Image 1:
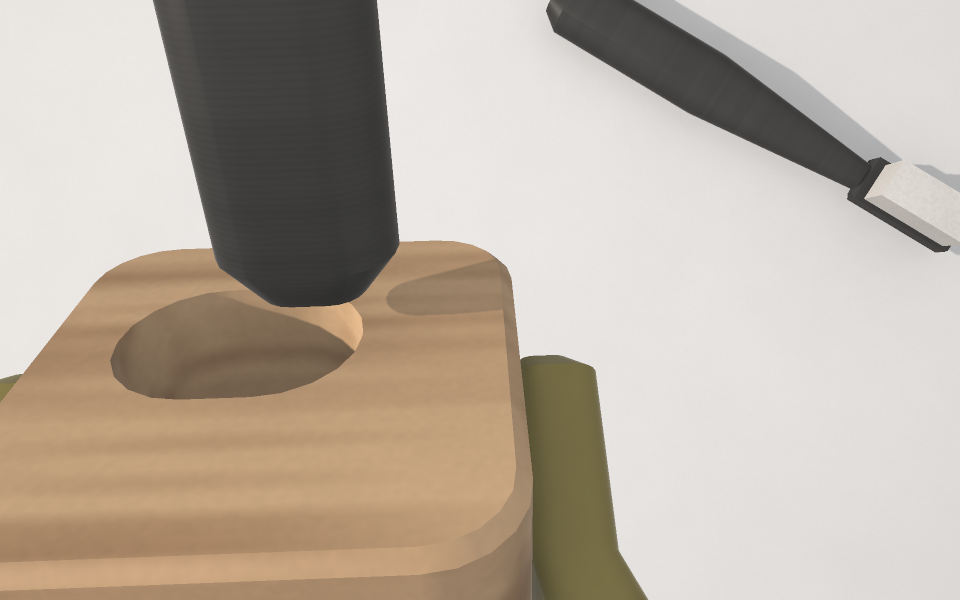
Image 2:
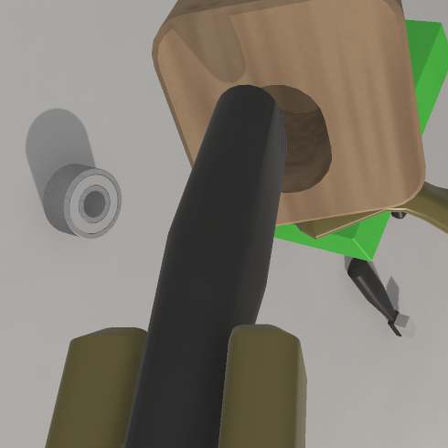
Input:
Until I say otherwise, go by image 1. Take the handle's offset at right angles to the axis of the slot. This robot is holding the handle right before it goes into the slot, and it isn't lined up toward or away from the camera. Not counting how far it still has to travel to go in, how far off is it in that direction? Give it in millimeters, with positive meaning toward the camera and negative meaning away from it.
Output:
-1.1 mm
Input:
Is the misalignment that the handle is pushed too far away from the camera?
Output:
Yes
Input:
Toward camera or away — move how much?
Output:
1.1 mm toward the camera.
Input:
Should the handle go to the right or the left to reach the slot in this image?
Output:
The left
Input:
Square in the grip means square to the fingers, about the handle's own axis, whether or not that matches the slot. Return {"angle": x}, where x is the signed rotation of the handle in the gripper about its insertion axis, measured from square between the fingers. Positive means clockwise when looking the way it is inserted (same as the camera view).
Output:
{"angle": -9}
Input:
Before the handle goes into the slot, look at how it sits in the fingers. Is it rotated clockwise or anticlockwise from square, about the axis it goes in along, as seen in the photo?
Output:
It's rotated anticlockwise from square.
